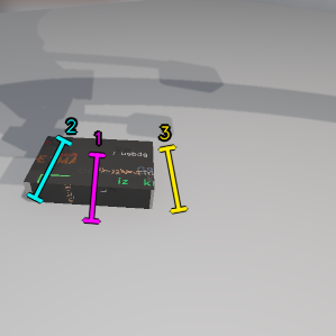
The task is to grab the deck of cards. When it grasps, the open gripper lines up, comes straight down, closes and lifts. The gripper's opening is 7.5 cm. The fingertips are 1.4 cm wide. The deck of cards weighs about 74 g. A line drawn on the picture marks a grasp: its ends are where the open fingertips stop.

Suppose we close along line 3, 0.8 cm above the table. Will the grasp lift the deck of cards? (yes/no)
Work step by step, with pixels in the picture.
Open fingertips: (178, 209) and (167, 148)
Way in: clear.
Between the pads: nothing. They close 0.6 cm to the side of it.
Answer: no
